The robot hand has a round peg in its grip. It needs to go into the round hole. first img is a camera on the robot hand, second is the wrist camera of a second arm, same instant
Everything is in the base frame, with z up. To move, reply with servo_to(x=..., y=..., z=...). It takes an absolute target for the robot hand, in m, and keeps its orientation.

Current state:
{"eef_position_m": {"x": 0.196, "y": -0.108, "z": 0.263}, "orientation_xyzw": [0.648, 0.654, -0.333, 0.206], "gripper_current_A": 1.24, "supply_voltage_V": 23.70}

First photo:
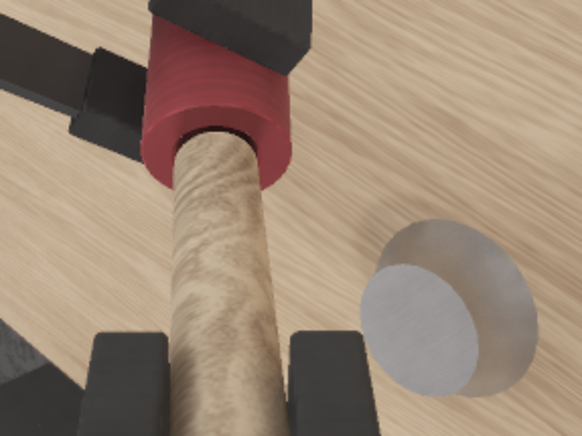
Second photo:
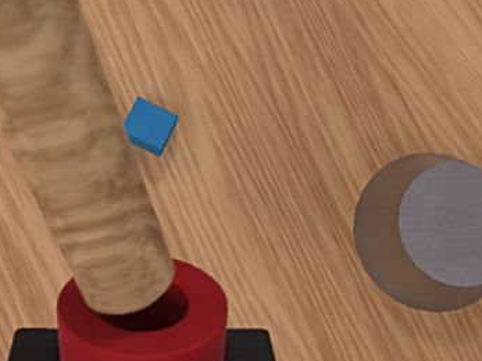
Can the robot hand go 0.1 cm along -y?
servo_to(x=0.196, y=-0.109, z=0.263)
